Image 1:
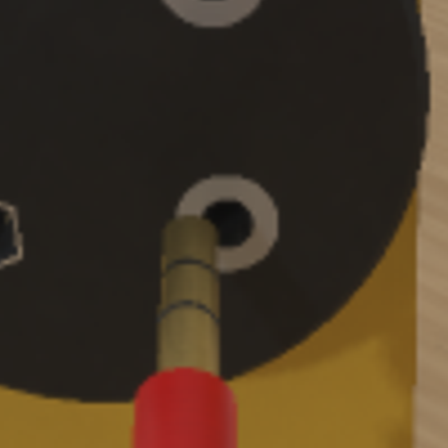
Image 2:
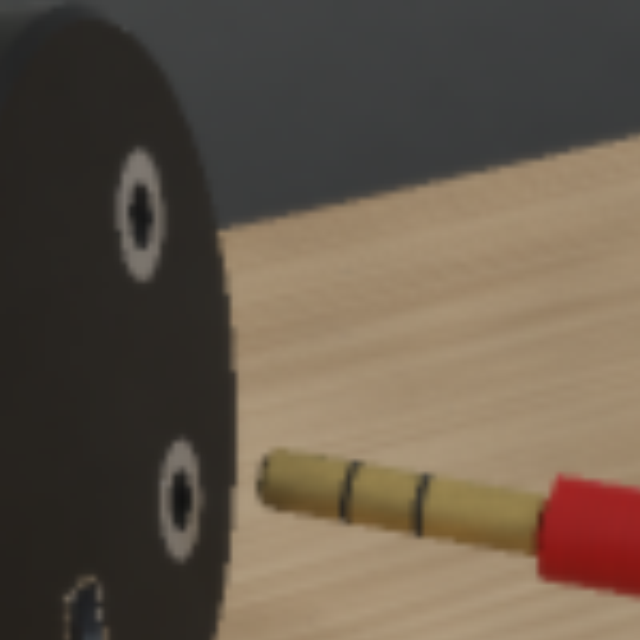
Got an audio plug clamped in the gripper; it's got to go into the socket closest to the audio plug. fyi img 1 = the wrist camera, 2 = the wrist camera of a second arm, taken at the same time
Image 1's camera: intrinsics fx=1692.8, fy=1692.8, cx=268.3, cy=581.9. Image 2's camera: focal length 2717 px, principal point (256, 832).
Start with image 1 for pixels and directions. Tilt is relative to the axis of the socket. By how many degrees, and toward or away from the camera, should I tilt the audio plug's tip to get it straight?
10 degrees, away from the camera.
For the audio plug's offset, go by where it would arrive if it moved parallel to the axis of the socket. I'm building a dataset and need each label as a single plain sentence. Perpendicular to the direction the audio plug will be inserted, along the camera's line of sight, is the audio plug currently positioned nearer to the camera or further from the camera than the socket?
It is positioned nearer to the camera.
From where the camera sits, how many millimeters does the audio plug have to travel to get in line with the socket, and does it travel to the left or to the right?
4 mm, to the right
